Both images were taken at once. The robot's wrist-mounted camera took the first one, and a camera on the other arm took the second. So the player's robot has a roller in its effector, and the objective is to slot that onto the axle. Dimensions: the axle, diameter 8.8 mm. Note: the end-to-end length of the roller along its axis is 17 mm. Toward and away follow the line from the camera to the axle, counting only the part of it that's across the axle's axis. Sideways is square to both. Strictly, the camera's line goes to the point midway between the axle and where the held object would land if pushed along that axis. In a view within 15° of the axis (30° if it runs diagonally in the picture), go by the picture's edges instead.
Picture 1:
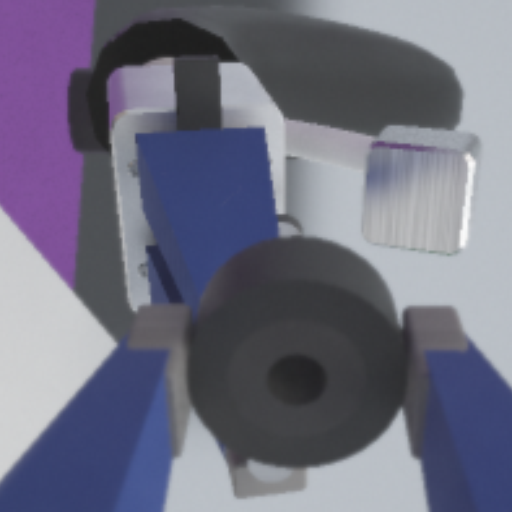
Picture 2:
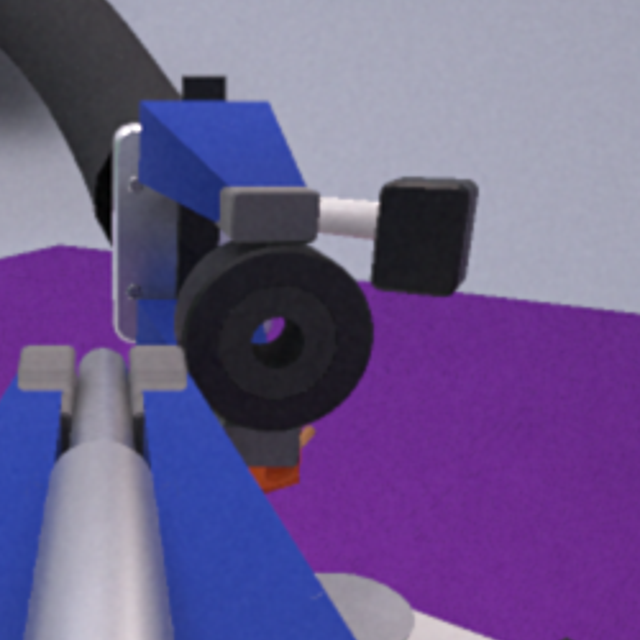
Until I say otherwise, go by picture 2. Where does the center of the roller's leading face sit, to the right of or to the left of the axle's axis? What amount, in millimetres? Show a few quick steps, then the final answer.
Leading end at [278, 343], axle at [102, 372]
Gap along the axis ≈ 1.8 mm
Pushed straight on, it lands at [280, 346]
Its miss has a component of 176.1 px to the right
Scale that way ≈ 5.77 px/mm
Offset = 176.1 / 5.77 = 30.5 mm
Answer: Right, 30.5 mm
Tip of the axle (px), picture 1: [271, 464]
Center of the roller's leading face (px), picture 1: [297, 326]
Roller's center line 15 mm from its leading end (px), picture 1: [296, 374]
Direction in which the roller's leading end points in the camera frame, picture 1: [0.01, -0.50, 0.86]
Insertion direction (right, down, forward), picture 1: [0.01, -0.50, 0.86]
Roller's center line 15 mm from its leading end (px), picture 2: [262, 322]
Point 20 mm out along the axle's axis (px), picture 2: [103, 342]
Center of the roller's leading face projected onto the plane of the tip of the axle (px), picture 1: [297, 321]
